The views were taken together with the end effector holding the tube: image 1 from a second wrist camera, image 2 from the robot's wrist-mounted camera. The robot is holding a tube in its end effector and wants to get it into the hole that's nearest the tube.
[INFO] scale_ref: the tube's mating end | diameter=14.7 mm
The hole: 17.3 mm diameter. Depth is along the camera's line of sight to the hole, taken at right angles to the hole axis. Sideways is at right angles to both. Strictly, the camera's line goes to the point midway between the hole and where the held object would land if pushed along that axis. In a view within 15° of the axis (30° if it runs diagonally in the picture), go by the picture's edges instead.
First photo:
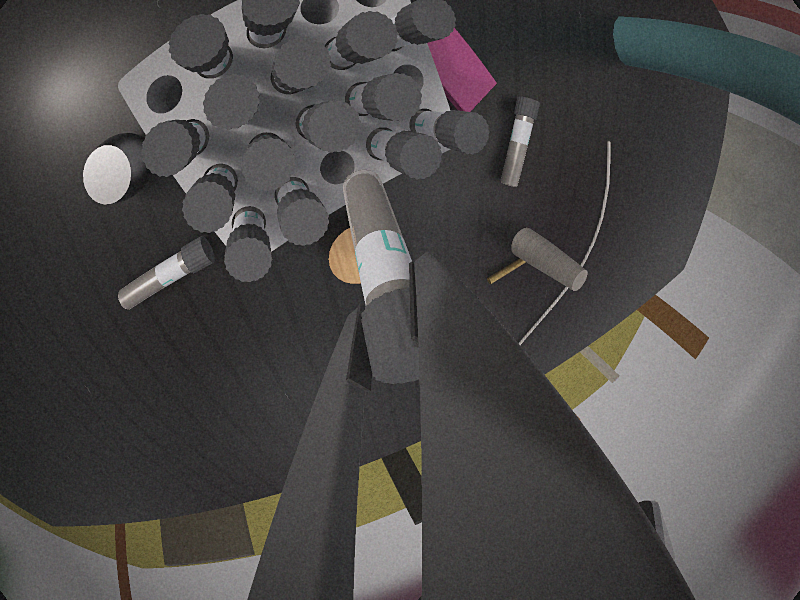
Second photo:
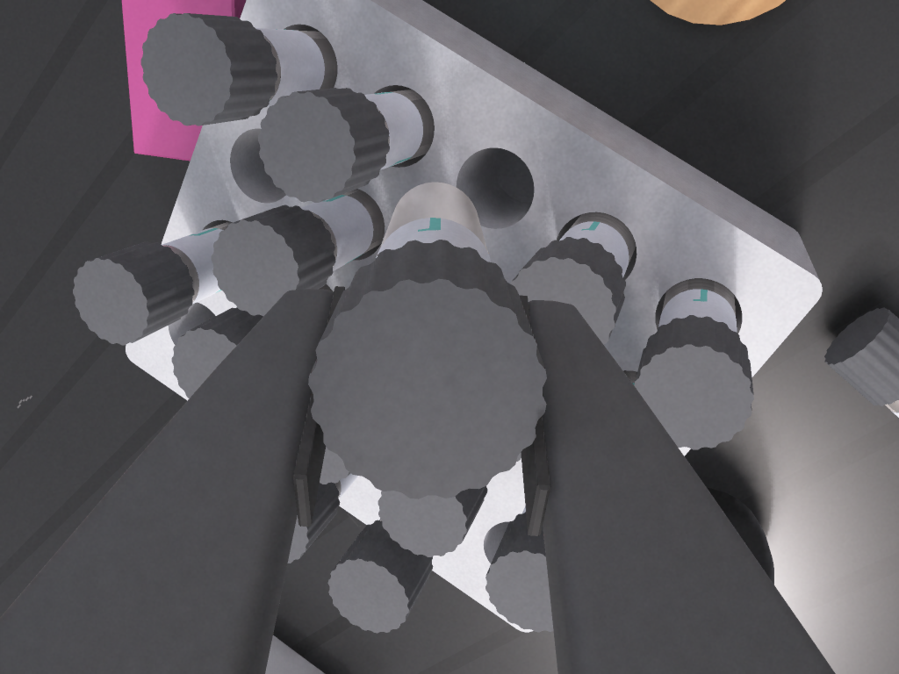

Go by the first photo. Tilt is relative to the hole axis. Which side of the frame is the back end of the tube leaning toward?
Left
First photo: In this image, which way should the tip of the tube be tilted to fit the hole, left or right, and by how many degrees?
Left, 10 degrees
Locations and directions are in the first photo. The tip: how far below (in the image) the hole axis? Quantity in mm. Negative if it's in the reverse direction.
0.0
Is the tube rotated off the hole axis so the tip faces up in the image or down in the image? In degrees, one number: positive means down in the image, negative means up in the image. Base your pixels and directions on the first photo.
-16
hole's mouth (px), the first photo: (337, 167)
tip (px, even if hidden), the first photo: (362, 185)
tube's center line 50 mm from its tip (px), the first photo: (390, 285)
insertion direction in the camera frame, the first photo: [-0.42, -0.55, 0.73]
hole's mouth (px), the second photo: (494, 189)
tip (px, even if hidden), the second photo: (435, 225)
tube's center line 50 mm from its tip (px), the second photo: (431, 308)
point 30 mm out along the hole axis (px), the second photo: (450, 216)
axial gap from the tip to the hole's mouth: 38.3 mm
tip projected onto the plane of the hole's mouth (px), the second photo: (494, 188)
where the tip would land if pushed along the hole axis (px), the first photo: (337, 167)
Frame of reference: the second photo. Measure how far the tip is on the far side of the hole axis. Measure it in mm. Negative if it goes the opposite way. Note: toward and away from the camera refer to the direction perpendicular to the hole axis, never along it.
0.0
